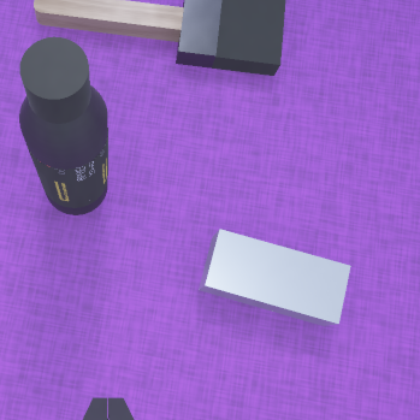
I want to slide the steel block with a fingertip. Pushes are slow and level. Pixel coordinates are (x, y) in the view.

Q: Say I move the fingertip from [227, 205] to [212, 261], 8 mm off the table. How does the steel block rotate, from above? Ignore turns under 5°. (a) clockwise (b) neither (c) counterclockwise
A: c

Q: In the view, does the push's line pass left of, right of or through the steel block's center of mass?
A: Left of it

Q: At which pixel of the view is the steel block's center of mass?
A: [272, 278]
